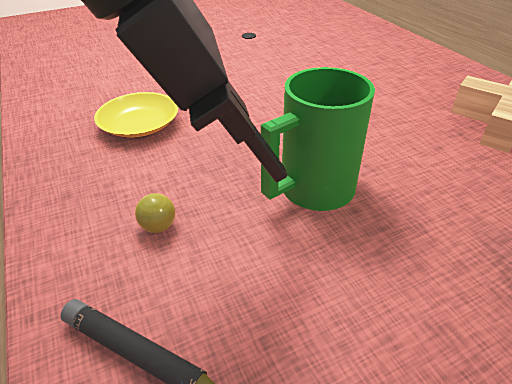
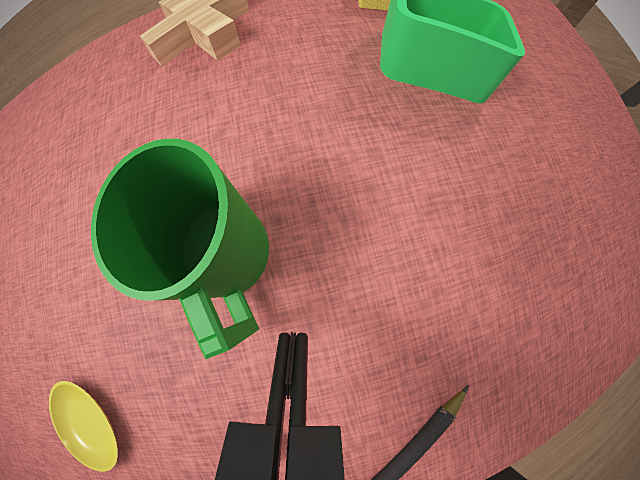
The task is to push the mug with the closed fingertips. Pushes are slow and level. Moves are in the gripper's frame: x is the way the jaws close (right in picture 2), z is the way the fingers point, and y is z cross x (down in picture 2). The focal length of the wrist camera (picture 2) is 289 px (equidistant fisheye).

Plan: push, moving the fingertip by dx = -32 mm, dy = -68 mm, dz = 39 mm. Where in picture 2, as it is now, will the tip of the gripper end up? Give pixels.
[232, 179]

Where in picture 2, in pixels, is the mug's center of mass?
[203, 248]

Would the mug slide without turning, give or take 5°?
No

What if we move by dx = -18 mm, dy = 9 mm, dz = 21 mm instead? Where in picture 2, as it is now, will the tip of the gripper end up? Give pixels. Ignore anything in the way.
[264, 327]
